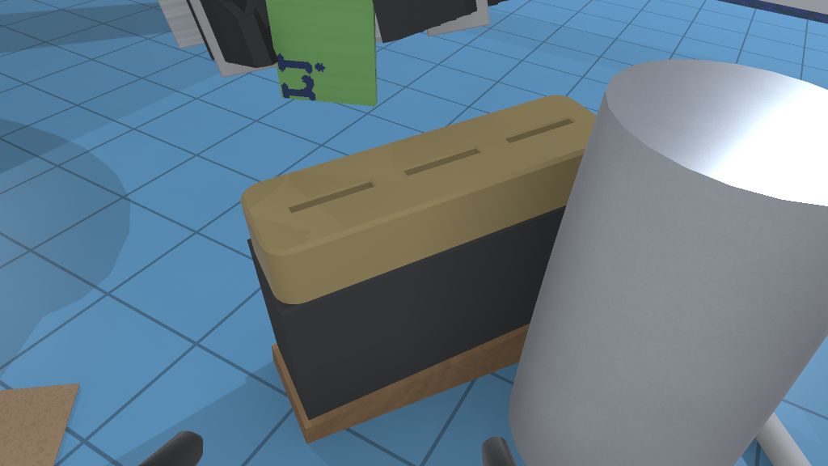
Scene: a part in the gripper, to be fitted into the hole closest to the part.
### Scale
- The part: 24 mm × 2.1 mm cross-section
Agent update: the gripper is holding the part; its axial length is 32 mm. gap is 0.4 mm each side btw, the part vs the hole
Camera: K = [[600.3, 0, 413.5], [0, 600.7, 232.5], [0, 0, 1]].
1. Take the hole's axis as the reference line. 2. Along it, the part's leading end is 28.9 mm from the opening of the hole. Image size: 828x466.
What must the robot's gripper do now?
Tilt the part's tail end 6° to the far side, pivoting on its leading end. Twist it 34° counterclockwise, as seen from its tail end. Move the part 3.0 mm left and 1.3 mm to the near side. Then slide it straight in.
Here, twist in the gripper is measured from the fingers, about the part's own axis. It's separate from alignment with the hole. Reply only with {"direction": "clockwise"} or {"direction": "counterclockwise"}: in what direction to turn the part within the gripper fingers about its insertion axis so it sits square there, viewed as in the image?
{"direction": "counterclockwise"}
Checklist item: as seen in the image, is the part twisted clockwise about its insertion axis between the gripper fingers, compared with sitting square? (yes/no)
Yes
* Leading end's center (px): [329, 100]
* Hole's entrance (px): [331, 195]
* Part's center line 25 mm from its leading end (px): [320, 4]
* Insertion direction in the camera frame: [0.03, 0.75, 0.66]
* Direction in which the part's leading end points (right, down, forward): [-0.02, 0.68, 0.73]
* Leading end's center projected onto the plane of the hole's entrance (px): [342, 191]
